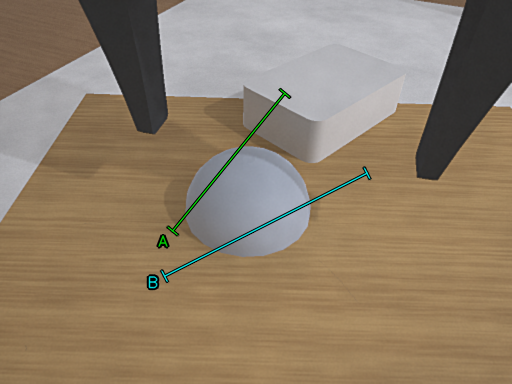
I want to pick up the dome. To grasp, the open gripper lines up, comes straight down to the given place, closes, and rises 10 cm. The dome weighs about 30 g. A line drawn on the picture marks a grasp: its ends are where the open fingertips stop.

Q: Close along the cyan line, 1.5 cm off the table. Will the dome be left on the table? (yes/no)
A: yes
